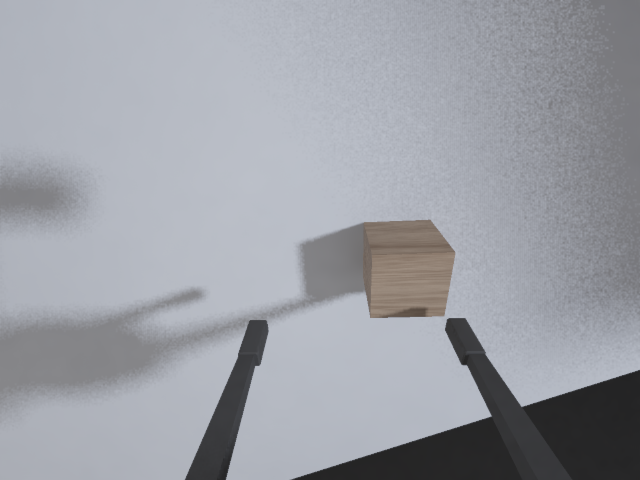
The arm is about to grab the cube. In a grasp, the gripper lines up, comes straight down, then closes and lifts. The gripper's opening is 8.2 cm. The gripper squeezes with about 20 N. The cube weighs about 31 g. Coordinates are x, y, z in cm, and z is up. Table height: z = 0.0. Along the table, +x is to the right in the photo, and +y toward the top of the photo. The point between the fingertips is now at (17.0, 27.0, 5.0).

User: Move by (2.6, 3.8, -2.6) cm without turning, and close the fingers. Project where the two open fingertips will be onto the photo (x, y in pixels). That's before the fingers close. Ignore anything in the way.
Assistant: (325, 228) and (498, 224)

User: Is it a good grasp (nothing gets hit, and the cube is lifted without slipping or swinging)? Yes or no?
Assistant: No

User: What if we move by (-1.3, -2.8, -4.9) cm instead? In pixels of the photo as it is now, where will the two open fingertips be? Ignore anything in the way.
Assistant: (266, 303) and (391, 302)

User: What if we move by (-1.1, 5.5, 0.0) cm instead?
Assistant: (228, 217) and (444, 212)
